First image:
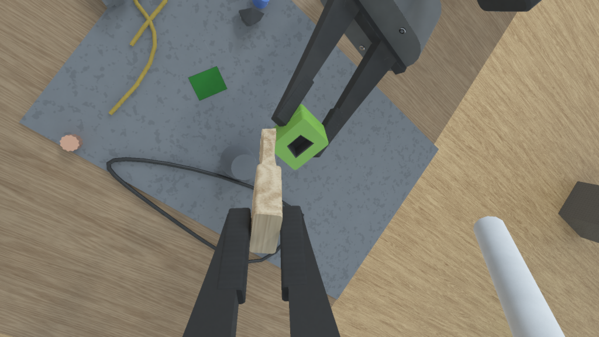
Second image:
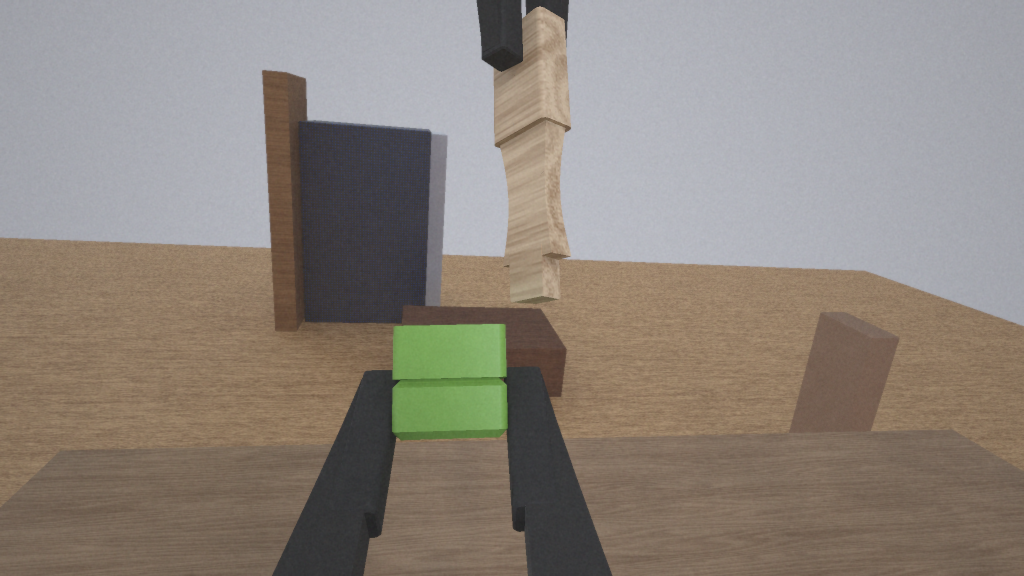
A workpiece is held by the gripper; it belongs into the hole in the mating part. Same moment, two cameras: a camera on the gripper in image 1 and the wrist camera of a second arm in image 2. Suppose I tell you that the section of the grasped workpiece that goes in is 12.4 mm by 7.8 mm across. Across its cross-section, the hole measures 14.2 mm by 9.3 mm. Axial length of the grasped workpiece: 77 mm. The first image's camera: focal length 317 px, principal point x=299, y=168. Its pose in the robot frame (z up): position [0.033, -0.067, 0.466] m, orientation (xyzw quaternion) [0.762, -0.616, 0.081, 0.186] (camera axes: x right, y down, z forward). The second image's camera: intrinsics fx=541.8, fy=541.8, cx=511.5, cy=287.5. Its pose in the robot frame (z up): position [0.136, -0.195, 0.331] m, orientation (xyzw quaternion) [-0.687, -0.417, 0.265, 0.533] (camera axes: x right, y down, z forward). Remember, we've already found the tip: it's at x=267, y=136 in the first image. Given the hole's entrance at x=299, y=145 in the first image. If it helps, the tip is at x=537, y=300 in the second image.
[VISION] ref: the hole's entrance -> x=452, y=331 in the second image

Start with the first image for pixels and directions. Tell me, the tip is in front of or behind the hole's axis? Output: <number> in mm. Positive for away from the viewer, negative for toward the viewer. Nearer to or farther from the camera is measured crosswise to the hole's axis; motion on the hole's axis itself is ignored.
-12.3

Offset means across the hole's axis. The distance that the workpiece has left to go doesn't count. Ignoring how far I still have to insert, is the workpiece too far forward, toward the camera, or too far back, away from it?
It's too far forward.

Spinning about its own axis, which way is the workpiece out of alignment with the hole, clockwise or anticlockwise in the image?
It's out anticlockwise.

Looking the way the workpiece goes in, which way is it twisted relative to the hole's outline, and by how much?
Counterclockwise, 37°
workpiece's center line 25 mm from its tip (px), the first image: x=267, y=159
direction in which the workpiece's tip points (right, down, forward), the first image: [-0.07, -0.57, 0.82]
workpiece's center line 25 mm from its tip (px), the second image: x=534, y=208
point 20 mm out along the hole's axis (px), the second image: x=452, y=252
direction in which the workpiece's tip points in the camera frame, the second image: [0.03, 0.98, -0.18]
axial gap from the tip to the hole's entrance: 8.4 mm
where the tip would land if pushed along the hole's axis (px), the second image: x=538, y=332
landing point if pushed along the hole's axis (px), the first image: x=268, y=129
